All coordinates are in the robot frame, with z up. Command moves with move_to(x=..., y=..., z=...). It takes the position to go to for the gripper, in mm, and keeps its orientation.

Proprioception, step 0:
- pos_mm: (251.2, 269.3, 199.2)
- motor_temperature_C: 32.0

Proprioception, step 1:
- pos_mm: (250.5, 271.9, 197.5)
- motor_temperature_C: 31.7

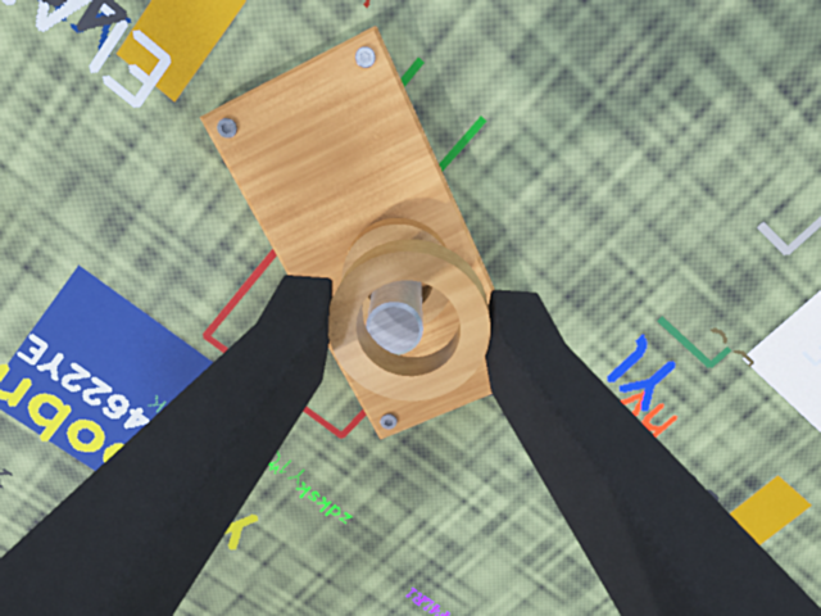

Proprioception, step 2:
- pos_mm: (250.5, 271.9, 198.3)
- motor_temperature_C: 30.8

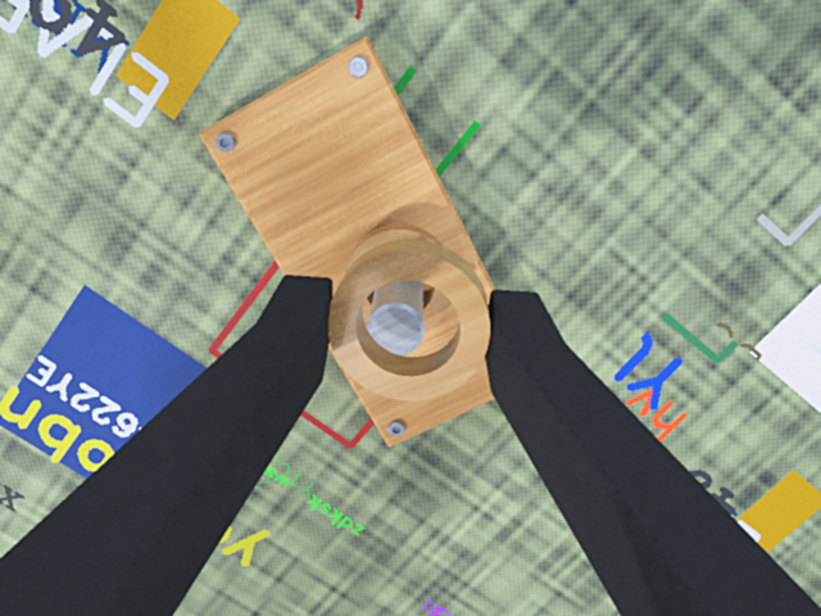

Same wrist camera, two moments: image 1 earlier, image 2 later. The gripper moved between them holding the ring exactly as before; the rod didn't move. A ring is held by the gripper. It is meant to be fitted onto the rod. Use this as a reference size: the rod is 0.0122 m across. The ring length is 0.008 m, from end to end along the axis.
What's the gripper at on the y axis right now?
271.9

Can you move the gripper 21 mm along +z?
move_to(x=250.5, y=271.9, z=219.3)
